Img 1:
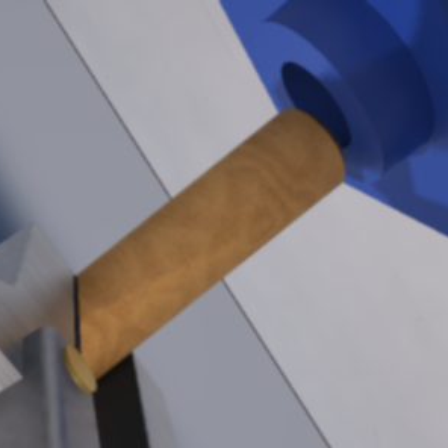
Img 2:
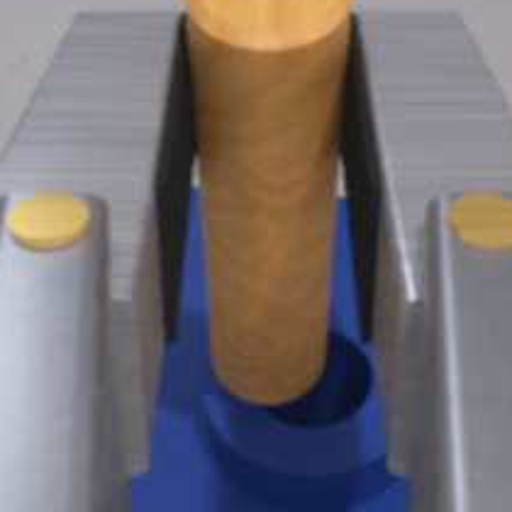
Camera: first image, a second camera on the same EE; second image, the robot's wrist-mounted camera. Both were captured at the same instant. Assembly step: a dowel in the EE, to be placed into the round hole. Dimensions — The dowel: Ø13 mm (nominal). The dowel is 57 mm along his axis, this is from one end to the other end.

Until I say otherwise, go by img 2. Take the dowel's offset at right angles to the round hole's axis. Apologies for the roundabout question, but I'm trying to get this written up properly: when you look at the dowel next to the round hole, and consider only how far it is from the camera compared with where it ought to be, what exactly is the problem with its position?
It's too far from the camera
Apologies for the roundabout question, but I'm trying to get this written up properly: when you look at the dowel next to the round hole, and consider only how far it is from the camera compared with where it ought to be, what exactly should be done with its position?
Move it closer to the camera
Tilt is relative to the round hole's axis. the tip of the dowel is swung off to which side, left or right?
left
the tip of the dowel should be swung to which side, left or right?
right
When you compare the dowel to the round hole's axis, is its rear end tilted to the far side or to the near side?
Near side
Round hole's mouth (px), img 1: [315, 106]
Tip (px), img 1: [315, 144]
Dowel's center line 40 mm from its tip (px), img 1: [87, 326]
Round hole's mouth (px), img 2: [312, 376]
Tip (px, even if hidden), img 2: [268, 356]
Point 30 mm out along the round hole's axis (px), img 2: [301, 188]
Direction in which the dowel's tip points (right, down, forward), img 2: [0.00, 0.66, 0.75]
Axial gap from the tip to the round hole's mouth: 1.9 mm
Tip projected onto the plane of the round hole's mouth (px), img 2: [269, 367]
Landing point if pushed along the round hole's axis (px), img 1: [327, 134]
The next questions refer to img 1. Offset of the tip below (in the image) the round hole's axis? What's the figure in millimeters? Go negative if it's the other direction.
4.0
